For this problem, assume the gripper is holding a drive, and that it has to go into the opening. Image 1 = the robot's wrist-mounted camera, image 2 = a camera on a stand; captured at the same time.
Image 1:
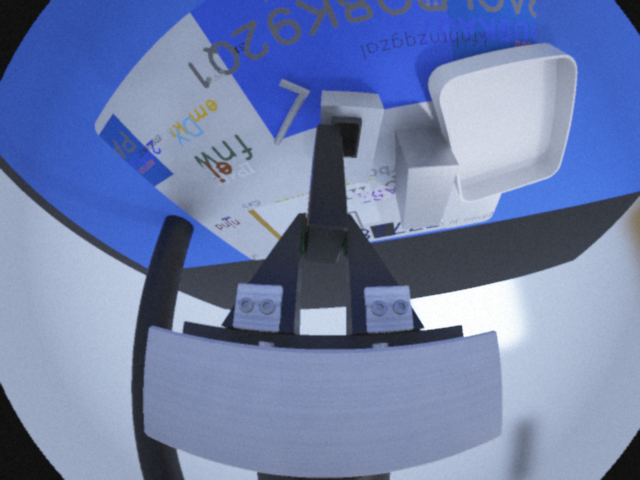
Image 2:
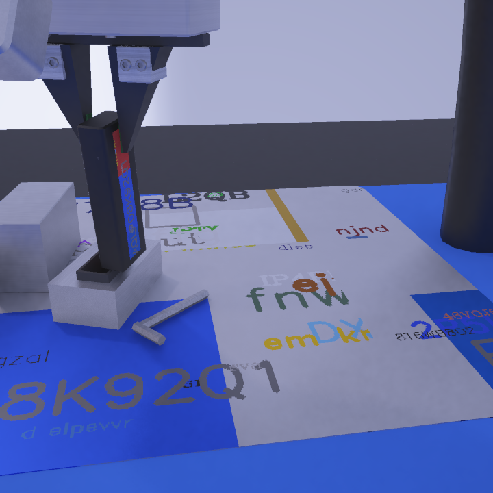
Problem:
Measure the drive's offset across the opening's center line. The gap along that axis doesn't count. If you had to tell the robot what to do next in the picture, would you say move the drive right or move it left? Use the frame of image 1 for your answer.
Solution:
I'd say move it right.
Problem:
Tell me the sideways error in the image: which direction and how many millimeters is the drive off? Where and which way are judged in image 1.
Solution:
Left, 14 mm
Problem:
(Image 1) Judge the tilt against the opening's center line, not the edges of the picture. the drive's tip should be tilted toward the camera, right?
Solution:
yes
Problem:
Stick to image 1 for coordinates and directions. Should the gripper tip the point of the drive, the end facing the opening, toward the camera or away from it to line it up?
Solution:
Toward the camera
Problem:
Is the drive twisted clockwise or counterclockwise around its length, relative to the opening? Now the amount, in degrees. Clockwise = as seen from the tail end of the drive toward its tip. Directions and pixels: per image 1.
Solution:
clockwise, 7°
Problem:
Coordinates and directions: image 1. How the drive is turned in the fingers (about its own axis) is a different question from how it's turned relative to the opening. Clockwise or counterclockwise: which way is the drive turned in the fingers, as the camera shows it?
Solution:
clockwise
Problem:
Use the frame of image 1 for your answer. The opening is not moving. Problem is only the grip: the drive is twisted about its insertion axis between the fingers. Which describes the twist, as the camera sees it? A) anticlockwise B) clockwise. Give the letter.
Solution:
B
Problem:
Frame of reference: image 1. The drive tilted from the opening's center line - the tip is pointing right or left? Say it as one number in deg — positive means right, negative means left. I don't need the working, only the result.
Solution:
0
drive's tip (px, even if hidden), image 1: x=326, y=142
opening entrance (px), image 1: x=345, y=140
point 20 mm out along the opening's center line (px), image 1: x=346, y=157
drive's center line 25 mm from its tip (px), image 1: x=325, y=162
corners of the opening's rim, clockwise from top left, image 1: x=334, y=122, x=359, y=123, x=354, y=156, x=332, y=155
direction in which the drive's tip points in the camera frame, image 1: [-0.01, -0.80, 0.60]
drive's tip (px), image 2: x=124, y=259
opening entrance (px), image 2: x=104, y=261
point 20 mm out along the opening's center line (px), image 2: x=100, y=231
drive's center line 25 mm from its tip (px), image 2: x=119, y=222
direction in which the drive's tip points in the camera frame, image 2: [0.02, 0.87, 0.50]
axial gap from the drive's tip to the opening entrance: 3 mm
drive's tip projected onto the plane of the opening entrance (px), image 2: x=124, y=263
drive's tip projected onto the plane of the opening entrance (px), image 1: x=326, y=140
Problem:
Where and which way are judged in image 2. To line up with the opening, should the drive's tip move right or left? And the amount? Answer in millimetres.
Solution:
left, 12 mm
